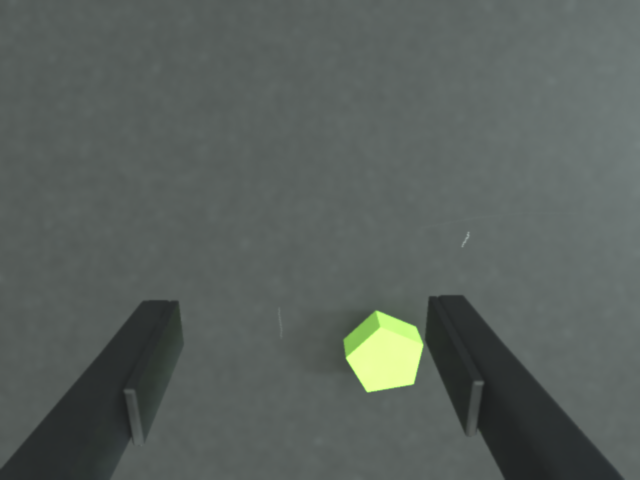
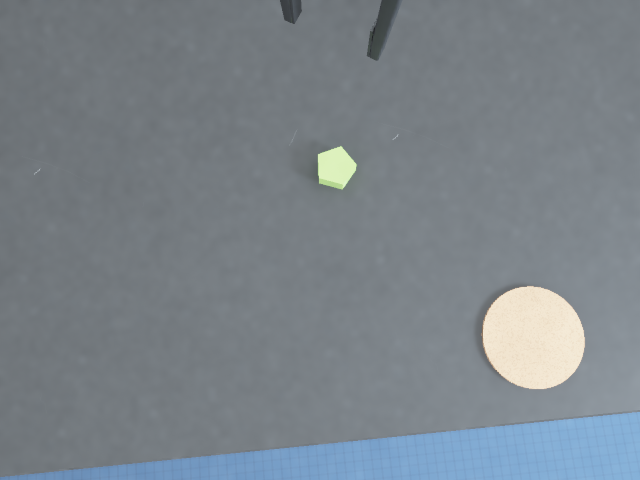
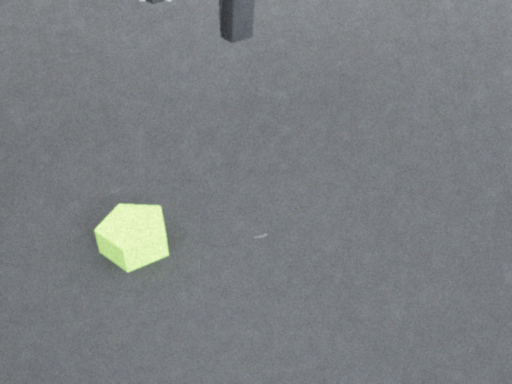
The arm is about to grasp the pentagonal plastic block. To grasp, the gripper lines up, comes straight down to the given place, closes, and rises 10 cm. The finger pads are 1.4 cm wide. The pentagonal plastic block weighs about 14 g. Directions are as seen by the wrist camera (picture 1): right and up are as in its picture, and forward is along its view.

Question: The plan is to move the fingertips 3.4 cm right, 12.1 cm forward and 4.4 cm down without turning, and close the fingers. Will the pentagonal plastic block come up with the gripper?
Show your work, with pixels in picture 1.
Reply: Open fingertips: [312, 366] and [439, 364]
Their height above the table: 0.6 cm
Way in: clear.
The fingers overlap it by 1.0 cm from their tips.
Width at the pads: 3.2 cm
Once gripped, the pads press on it about 20° from head-on.
Weight: about 14 g
Center of mass: [383, 352], 1.0 cm horizontally from the middle of where it's gripped
The pads can hold that.
Answer: Yes.

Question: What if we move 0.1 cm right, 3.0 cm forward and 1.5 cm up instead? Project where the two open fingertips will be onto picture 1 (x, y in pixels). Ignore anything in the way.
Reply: [211, 262] and [411, 260]

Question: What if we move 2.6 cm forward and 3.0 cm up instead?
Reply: [205, 216] and [408, 214]

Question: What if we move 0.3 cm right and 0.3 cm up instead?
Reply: [191, 311] and [435, 307]

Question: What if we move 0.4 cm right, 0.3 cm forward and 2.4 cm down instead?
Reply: [198, 408] and [437, 402]

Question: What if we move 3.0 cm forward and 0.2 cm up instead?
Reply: [207, 300] and [406, 297]

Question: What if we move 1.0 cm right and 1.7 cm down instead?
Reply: [219, 384] and [463, 379]

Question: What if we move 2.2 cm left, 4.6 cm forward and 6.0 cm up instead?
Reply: [157, 137] and [338, 136]

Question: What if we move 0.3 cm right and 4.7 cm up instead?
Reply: [194, 150] and [438, 149]
